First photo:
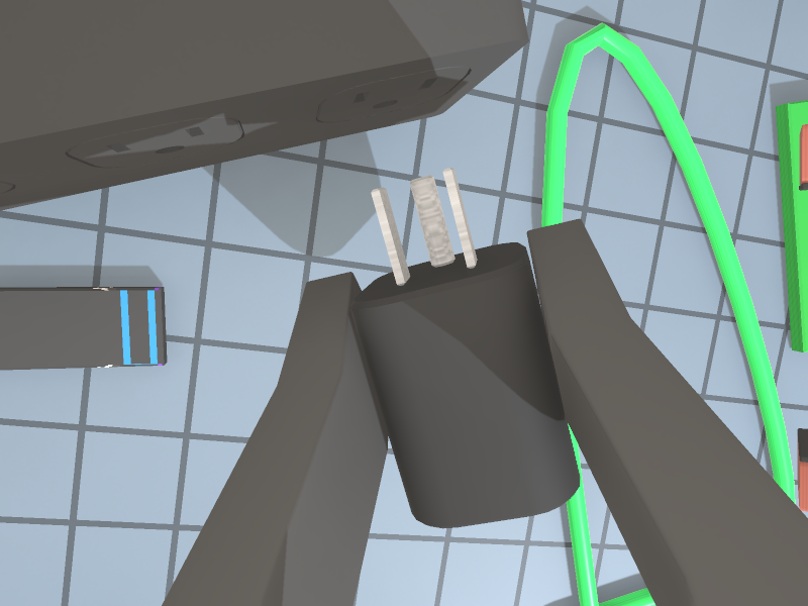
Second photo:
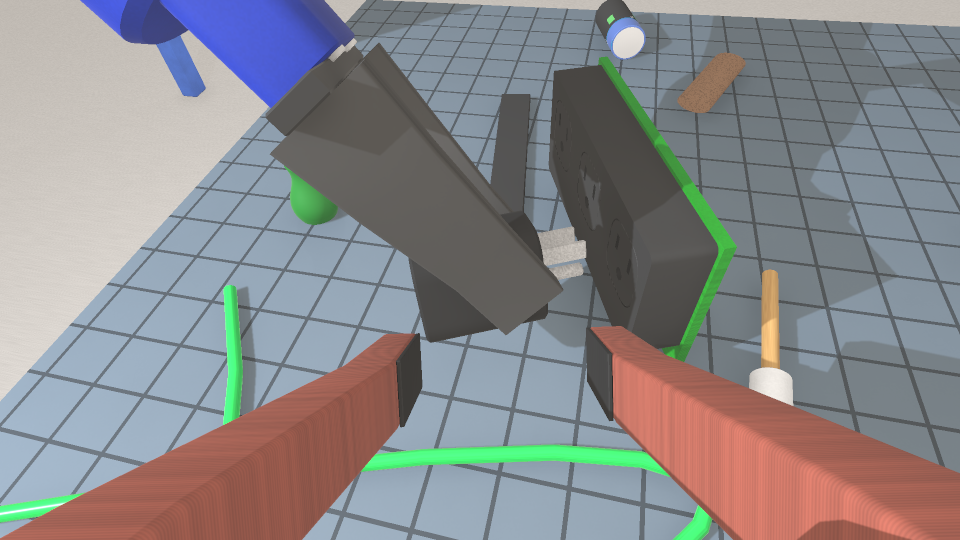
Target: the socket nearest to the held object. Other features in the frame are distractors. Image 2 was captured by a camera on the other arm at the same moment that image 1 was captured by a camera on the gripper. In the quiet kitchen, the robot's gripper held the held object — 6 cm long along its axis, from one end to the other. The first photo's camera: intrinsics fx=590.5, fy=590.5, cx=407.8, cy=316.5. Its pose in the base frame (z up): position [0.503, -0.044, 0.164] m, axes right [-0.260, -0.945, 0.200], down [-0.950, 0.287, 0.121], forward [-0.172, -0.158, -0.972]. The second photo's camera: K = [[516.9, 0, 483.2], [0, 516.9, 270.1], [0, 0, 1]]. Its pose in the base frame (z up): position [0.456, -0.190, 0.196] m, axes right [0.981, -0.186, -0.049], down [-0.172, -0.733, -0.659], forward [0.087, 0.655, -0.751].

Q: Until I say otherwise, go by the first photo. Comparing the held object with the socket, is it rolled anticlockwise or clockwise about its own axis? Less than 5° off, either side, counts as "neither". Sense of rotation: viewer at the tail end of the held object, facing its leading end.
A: Anticlockwise
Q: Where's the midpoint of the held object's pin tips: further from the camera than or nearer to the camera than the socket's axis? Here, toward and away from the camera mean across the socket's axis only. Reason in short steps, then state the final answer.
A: The first photo: leading end at (416, 178), socket at (390, 97)
The second photo: leading end at (580, 254), socket at (620, 263)
Let g be the gap along the axis, d the offset away from the first photo's camera, and s the offset to the right in the first photo
s ≈ 1.4 mm
In the first photo it looks 14.4 mm out along the axis: 0.98 g + 0.18 d = 14.4
In the second photo it looks -5.6 mm across the axis (down is positive): 0.79 d + 0.61 s = -5.6
Solving: g = 16.2 mm, d = -8.2 mm
Final answer: Nearer
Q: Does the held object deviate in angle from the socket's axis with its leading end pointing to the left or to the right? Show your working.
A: Leading end at (416, 178)
50 mm back along its center line: (483, 428)
If it were straight, that would be at (476, 433)
The difference has a component of 8.1 px to the right
At about 5.1 px/mm, that's 8.1 / 5.1 = 1.6 mm
Its tail end leans asin(1.6 / 50) = 2° that way, so its leading end points to the left
Final answer: Left
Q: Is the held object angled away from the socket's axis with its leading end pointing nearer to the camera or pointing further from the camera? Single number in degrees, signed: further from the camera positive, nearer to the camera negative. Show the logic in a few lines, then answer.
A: Leading end at (416, 178)
50 mm back along its center line: (483, 428)
If it were straight, that would be at (476, 433)
The difference has a component of 3.4 px further from the camera
At about 1.93 px/mm, that's 3.4 / 1.93 = 1.8 mm
Its tail end leans asin(1.8 / 50) = 2° that way, so its leading end points nearer to the camera
Final answer: -2
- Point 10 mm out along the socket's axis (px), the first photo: (402, 150)
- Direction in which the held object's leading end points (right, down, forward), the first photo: [-0.27, -0.94, -0.20]
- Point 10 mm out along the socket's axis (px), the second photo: (595, 267)
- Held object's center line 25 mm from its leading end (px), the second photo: (513, 267)
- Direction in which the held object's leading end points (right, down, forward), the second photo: [0.98, -0.20, 0.07]
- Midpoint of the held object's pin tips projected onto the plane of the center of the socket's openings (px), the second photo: (624, 247)
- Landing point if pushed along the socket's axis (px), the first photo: (395, 86)
